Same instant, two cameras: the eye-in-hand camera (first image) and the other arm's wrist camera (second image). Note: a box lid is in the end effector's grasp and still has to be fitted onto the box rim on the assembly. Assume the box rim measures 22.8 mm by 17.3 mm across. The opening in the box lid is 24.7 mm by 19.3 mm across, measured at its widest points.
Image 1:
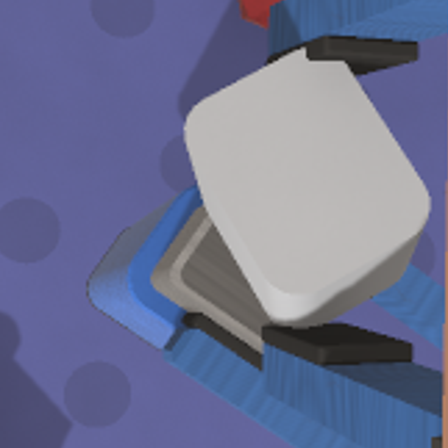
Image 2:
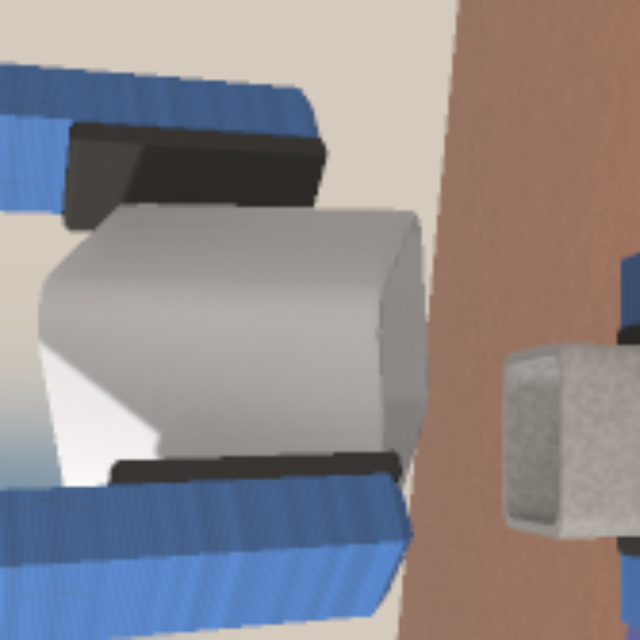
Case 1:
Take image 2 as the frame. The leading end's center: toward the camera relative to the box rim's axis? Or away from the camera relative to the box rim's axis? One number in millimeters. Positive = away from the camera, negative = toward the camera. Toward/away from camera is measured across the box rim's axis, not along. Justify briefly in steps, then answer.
Image 2: leading end at x=406, y=357, box rim at x=530, y=440
Image 1: leading end at x=304, y=226, box rim at x=258, y=274
Let g be the gap along the axis, d the offset away from image 2's camera, and s the offset downward in image 2
s ≈ -7.6 mm
In image 2 it looks 11.3 mm out along the axis: 0.97 g + 0.25 d + 0.01 s = 11.3
In image 1 it looks 7.4 mm out along the axis: 0.22 g - 0.7 d - 0.68 s = 7.4
Solving: g = 11.6 mm, d = 0.5 mm
=> +0.5

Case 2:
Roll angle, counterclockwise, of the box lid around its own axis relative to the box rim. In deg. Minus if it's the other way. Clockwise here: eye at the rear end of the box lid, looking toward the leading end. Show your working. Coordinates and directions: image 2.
Across its leading end, its midline runs from x=399, y=244 to x=412, y=462
Matched to the box rim, that would run from x=408, y=238 to x=404, y=475
So it's rolled about 27° clockwise
=> -27

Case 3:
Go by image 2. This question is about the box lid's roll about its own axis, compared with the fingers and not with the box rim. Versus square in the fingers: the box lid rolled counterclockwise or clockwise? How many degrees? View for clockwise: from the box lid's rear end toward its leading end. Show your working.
Across its leading end, its midline runs from x=399, y=244 to x=412, y=462
Square in the fingers, that would run from x=390, y=283 to x=419, y=421
So it's rolled about 31° counterclockwise
=> counterclockwise, 31 deg

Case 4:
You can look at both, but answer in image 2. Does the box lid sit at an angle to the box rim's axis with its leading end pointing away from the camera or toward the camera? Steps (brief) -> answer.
If it were straight, the box lid would be seen about 80° from end-on
It's seen about 99° from end-on
Its rear end leans 99 - 80 = 19° away from the camera, so its leading end points toward the camera
=> toward
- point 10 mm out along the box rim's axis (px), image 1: x=273, y=272
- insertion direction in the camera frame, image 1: [-0.27, 0.08, 0.96]
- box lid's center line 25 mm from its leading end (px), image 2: x=128, y=351
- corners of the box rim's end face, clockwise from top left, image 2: x=503, y=355, x=563, y=341, x=563, y=540, x=503, y=526
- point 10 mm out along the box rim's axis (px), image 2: x=424, y=440
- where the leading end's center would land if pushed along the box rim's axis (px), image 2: x=530, y=359
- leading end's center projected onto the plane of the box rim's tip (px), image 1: x=285, y=232
